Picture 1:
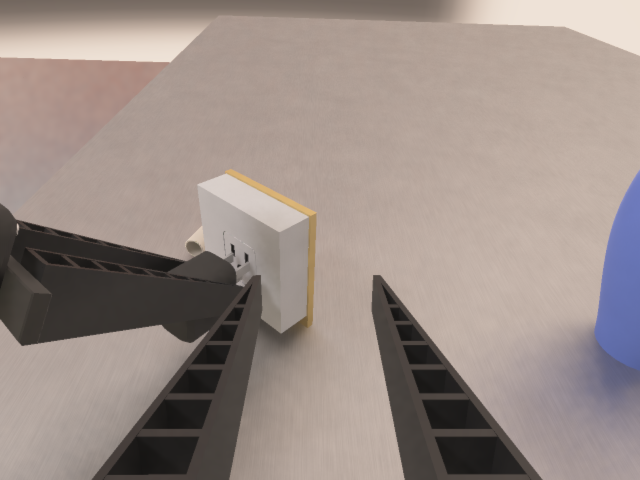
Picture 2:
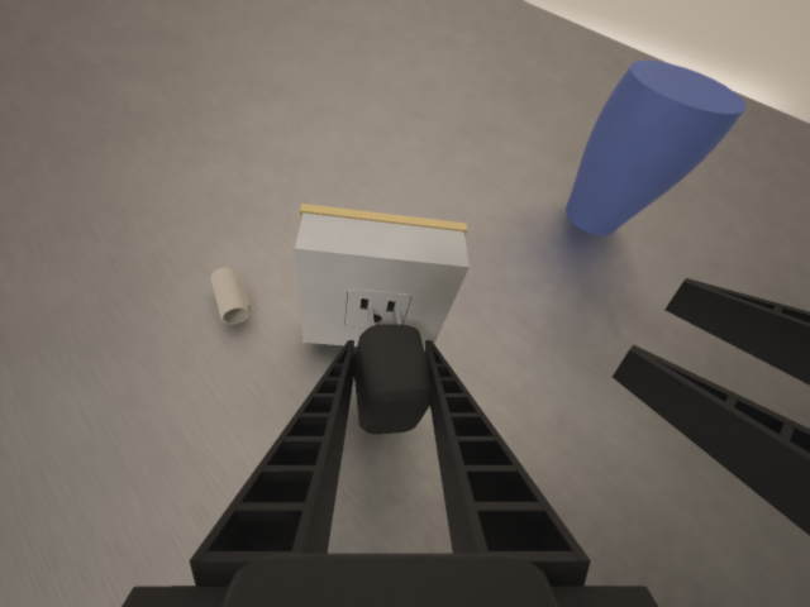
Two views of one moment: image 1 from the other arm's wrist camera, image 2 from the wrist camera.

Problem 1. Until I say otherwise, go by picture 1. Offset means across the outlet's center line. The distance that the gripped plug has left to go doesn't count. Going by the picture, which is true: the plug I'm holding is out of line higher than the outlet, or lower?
lower
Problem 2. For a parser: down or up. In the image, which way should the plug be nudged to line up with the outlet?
up
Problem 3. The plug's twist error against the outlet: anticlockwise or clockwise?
The twist error is clockwise.
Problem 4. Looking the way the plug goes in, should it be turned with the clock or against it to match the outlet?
Against it
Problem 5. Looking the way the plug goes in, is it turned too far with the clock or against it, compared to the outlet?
With it
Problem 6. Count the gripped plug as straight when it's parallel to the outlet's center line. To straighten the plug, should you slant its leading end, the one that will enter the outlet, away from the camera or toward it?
toward
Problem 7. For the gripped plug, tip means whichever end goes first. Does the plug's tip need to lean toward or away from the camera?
It needs to lean toward the camera.
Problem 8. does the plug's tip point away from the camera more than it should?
yes
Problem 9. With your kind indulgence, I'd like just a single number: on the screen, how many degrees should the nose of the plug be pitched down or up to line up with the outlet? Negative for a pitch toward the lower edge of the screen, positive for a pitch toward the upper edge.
-3°
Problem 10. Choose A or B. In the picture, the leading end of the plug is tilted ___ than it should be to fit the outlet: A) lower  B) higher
B
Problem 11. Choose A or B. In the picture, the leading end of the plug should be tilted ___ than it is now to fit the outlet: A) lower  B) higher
A
